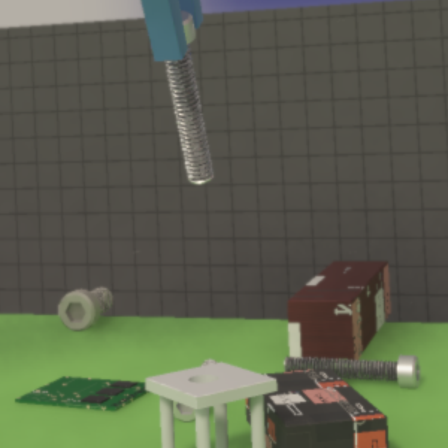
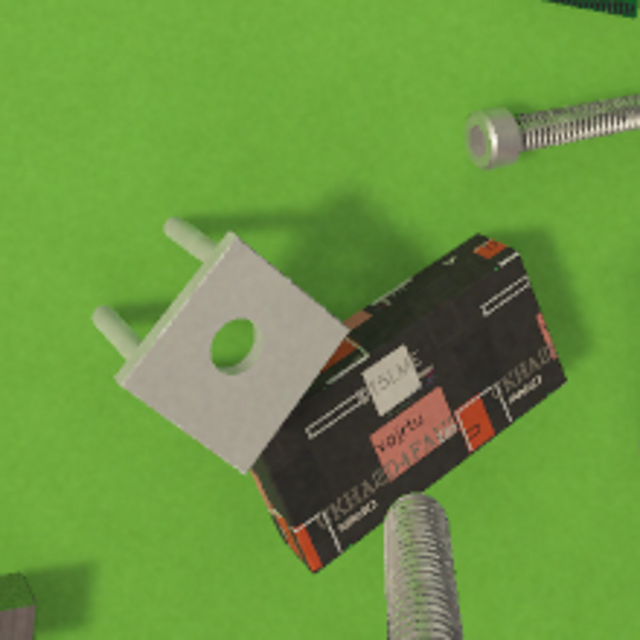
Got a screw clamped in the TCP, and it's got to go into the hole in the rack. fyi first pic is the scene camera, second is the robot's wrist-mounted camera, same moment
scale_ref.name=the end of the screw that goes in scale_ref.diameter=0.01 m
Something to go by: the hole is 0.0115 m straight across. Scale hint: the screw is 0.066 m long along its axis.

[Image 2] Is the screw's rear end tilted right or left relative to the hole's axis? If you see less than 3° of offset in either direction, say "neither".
left
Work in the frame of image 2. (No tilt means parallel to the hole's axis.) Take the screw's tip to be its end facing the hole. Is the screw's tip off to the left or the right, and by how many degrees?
The right, 27°
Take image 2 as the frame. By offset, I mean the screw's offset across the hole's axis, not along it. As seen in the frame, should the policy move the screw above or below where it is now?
Above
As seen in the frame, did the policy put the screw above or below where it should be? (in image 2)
Below
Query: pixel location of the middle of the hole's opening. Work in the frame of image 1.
(203, 378)
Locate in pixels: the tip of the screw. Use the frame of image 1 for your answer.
(201, 177)
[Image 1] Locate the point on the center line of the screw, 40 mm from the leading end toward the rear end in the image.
(182, 82)
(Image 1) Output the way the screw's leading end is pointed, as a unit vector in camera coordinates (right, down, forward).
[0.17, 0.89, 0.42]
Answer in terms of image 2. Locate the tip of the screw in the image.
(416, 523)
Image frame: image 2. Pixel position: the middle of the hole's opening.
(237, 346)
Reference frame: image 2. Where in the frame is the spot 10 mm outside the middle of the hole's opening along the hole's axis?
(255, 362)
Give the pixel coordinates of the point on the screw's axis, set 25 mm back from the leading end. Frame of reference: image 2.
(423, 616)
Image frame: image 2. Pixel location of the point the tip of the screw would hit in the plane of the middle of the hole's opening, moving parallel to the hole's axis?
(234, 361)
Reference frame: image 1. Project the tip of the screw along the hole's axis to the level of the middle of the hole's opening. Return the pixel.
(210, 379)
